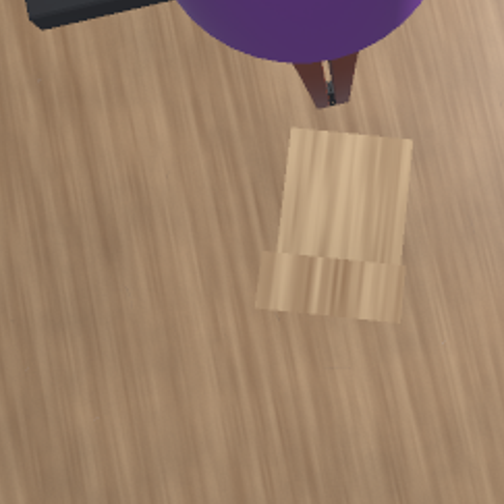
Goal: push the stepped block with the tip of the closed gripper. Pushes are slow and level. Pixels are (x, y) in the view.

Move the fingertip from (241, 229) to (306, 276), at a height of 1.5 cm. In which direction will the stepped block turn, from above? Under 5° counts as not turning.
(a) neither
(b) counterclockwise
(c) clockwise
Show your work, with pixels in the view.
In the view, it goes mostly right.
The center of mass is at (338, 253).
The push's line passes below the center of mass.
Pushing right, below the center of mass, turns it counterclockwise.
Answer: b
